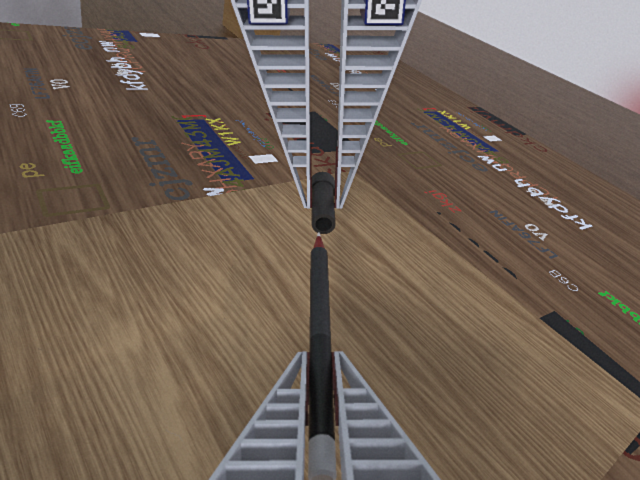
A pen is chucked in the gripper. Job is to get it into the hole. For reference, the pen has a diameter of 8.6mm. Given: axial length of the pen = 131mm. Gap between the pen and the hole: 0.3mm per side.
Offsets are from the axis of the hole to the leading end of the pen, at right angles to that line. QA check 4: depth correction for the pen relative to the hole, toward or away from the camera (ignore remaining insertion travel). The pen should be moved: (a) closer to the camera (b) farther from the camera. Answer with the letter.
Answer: b
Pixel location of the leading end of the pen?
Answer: (318, 233)
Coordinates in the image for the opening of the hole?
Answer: (323, 224)
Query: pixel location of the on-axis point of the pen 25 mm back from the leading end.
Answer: (319, 262)
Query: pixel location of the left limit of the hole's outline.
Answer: (315, 224)
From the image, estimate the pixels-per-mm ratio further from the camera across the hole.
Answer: 1.5
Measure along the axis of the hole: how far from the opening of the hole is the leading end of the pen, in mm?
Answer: 13 mm
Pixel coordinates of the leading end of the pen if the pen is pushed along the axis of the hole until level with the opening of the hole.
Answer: (318, 220)
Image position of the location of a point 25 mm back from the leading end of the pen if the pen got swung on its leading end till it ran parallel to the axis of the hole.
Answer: (319, 262)
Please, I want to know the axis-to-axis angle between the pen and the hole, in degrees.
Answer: 0
